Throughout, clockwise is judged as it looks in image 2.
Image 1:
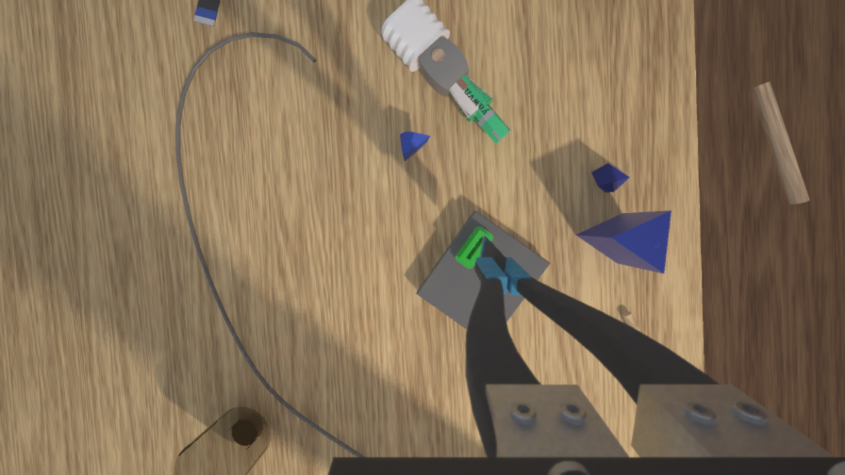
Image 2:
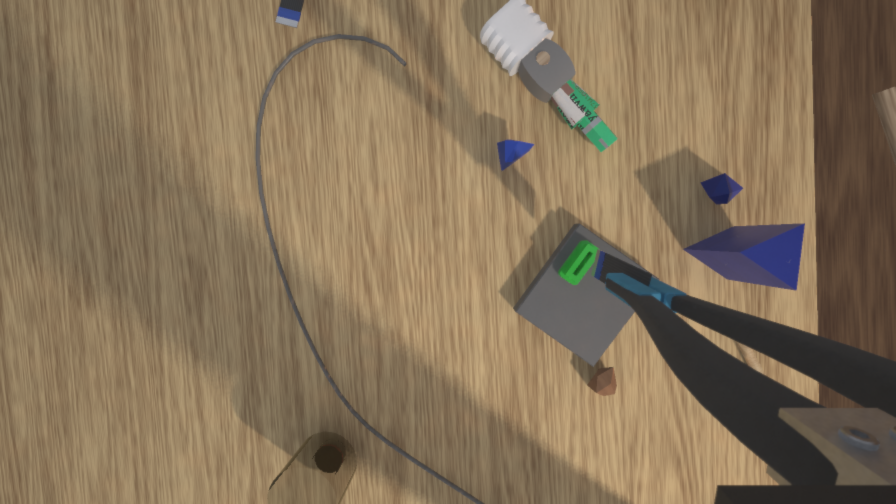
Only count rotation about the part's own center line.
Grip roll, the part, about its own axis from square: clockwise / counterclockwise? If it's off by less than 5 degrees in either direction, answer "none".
Clockwise
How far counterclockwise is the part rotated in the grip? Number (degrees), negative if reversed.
-8
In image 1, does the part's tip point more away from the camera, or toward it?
Away
